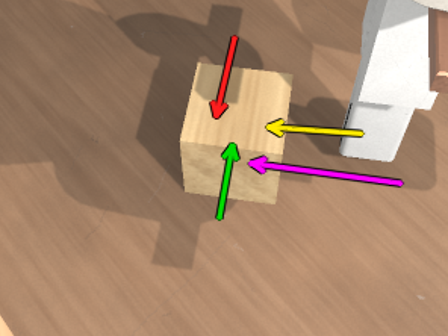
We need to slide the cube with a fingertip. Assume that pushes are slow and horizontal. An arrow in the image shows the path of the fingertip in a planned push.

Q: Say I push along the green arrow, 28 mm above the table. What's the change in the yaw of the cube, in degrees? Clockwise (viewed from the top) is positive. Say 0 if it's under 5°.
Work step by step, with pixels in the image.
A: The push goes from (219, 217) to (232, 145).
In the image, it goes mostly up.
The center of mass is at (237, 134). Projected to the push's height, it's at (237, 118).
The push's line passes through the center of mass.
Pushing up, through the center of mass, slides it with almost no turn.
Answer: 0
